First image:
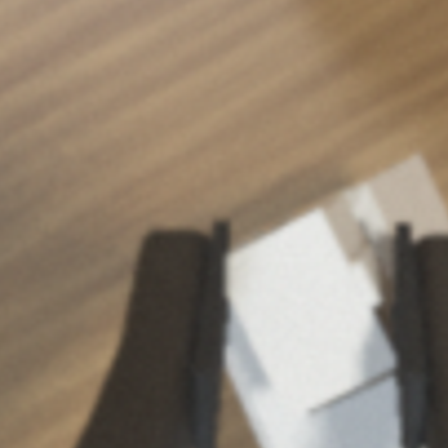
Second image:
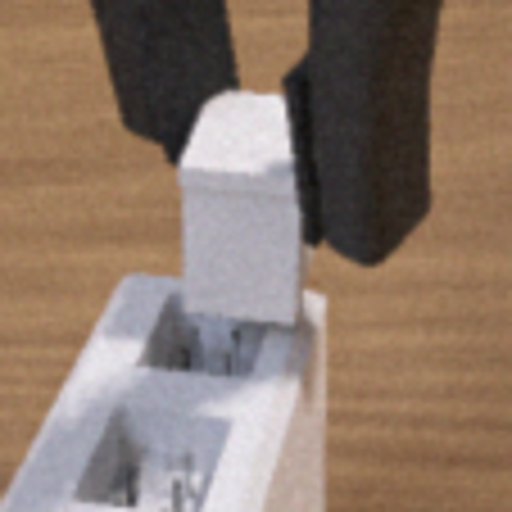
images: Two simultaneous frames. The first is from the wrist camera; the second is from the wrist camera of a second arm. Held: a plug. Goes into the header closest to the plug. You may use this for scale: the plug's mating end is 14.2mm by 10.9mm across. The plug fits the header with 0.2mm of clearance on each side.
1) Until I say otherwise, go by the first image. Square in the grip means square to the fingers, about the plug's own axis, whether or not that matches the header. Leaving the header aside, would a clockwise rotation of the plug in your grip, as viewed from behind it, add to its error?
No
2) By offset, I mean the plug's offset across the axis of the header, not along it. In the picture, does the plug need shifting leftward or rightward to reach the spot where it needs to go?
It needs shifting leftward.
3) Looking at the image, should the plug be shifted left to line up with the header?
Yes
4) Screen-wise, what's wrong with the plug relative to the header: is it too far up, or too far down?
It's too far up on the screen.
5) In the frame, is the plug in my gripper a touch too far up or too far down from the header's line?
up
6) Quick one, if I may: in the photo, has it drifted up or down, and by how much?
Up, 5.6 mm
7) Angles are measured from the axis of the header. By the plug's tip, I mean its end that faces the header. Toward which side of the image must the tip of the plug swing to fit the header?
Right
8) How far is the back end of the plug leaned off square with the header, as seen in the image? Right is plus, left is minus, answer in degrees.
3°
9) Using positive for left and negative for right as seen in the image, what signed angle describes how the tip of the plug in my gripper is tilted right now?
3°
